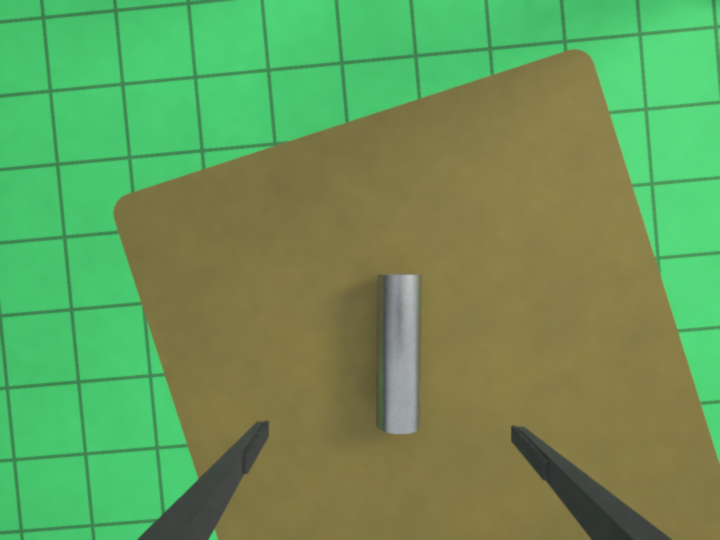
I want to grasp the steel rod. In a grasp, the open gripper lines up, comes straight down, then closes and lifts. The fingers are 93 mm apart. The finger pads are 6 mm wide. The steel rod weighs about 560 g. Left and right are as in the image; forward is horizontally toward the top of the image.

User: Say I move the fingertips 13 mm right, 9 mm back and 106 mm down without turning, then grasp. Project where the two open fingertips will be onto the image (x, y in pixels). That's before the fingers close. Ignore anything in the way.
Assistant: [328, 376] and [473, 379]

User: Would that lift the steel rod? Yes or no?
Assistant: No

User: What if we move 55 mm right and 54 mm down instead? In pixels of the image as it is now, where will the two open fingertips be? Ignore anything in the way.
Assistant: [399, 387] and [580, 390]

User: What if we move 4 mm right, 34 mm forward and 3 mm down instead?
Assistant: [279, 339] and [517, 343]
